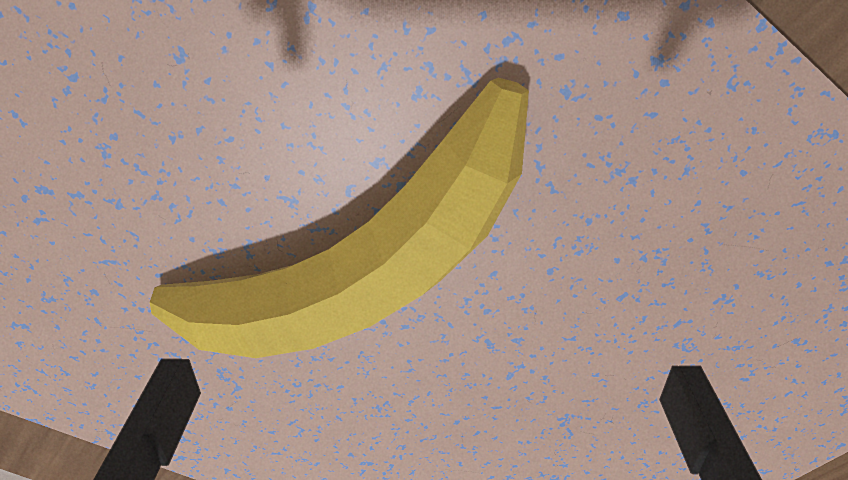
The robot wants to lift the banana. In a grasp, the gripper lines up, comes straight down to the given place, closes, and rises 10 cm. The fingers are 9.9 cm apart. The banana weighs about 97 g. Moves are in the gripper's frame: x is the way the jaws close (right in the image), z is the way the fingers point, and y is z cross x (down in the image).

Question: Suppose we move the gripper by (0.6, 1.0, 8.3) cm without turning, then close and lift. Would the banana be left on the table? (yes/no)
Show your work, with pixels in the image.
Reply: Open fingertips: (307, 213) and (592, 216)
Their height above the table: 0.8 cm
Way in: clear.
The fingers overlap it by 2.3 cm from their tips.
Width at the pads: 5.1 cm
Once gripped, the pads press on it about 10° from head-on.
Weight: about 97 g
Center of mass: (347, 267), 3.5 cm horizontally from the middle of where it's gripped
The pads can hold that.
Answer: no

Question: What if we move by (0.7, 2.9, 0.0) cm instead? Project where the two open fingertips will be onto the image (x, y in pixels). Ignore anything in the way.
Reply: (252, 456) and (663, 463)

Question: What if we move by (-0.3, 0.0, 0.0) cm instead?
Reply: (180, 375) and (648, 381)

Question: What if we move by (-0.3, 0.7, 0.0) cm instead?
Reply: (192, 398) and (644, 404)

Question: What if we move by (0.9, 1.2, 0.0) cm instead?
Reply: (250, 412) and (693, 418)
